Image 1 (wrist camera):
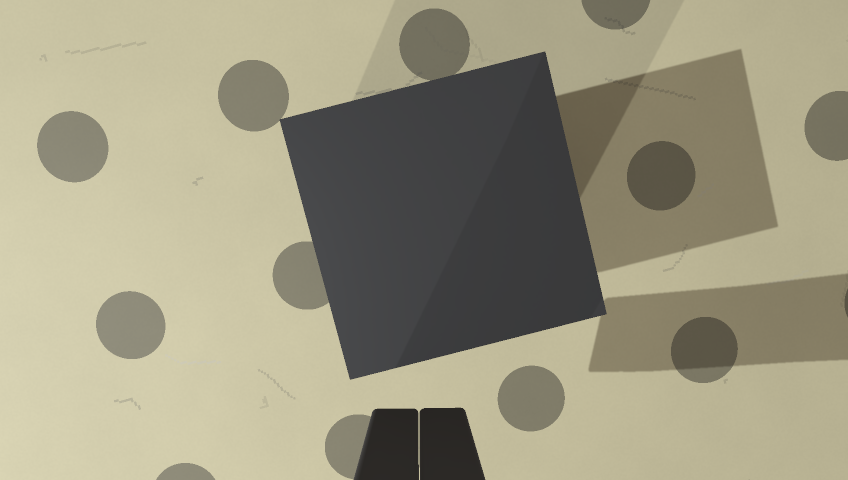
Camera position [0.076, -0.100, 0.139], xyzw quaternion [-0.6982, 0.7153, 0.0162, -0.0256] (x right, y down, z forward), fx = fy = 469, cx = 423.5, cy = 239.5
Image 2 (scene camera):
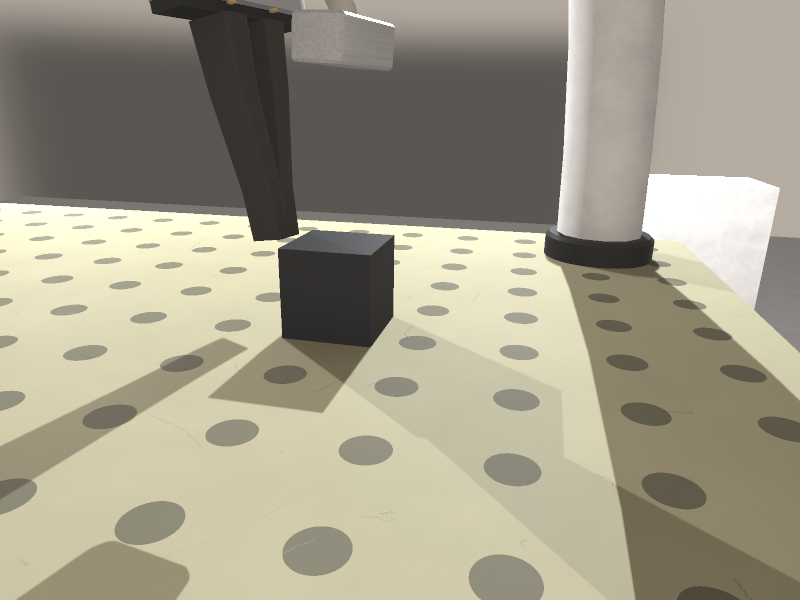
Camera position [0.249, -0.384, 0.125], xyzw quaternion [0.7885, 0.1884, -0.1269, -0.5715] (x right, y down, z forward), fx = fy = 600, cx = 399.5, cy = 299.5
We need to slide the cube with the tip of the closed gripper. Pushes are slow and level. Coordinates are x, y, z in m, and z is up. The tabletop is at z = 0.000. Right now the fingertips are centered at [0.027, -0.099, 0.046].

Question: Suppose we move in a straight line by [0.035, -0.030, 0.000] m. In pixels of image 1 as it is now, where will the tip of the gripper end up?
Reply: [565, 282]

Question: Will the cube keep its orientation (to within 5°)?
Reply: No

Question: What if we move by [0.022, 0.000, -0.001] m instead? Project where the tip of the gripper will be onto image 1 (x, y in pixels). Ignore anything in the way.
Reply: [416, 348]

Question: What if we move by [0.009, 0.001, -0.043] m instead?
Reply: [415, 350]
